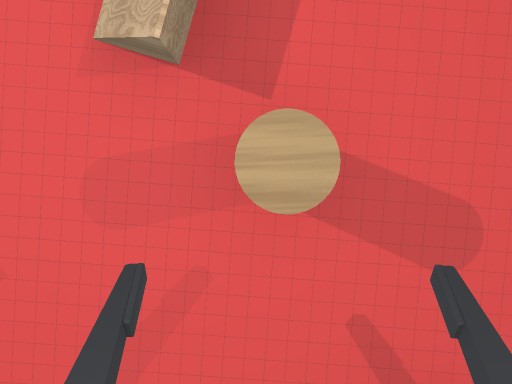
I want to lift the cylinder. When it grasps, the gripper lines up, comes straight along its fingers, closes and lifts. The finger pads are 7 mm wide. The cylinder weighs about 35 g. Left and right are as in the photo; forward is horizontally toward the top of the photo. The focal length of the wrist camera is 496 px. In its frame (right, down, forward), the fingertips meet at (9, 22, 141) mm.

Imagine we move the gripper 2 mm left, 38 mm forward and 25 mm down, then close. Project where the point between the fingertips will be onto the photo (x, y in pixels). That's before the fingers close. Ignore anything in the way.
(279, 141)

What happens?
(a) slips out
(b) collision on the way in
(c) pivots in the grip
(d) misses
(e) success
e

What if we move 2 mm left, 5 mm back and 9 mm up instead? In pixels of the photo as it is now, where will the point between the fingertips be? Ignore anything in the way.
(283, 298)

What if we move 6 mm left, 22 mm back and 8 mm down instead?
(265, 336)
